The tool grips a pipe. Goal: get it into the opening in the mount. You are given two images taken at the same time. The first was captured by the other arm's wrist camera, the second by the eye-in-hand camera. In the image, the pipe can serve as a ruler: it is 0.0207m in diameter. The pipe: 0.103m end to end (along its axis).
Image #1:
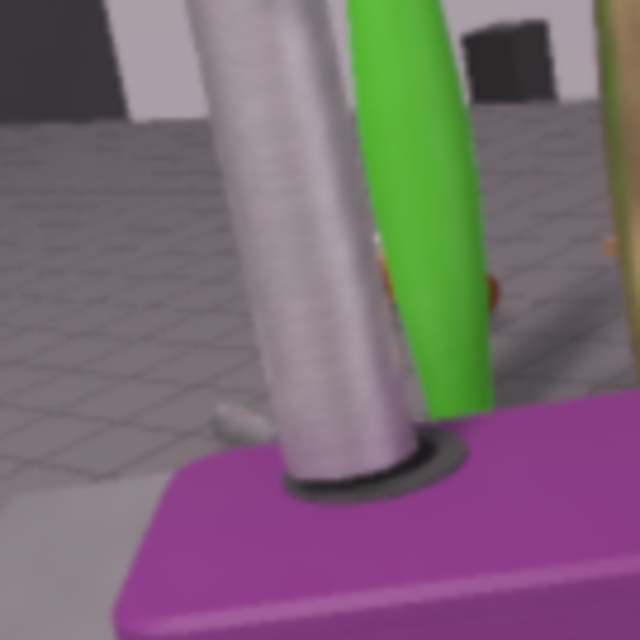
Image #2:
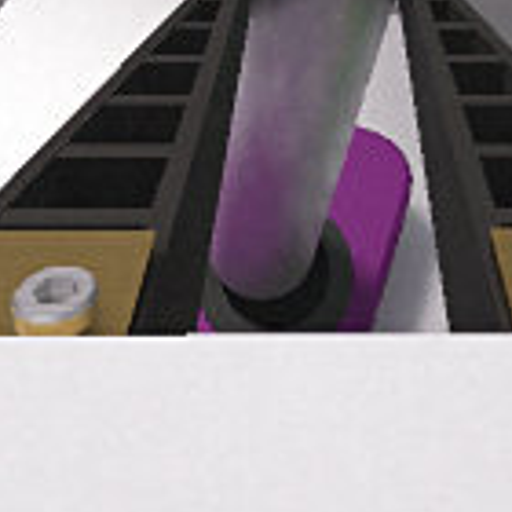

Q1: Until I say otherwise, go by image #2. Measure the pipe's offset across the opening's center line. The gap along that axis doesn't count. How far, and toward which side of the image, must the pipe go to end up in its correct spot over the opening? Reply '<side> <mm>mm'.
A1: right 3mm
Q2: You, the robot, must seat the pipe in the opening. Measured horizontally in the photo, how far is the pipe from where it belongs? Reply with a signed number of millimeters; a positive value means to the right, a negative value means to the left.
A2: -3 mm
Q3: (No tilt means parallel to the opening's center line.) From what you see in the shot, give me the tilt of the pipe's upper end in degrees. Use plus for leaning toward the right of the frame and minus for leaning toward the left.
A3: 5°
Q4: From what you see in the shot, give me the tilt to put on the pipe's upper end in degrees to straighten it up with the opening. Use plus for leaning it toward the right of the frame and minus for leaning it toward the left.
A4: -5°
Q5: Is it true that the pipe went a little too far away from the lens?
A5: Yes
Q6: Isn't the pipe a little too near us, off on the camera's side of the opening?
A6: No
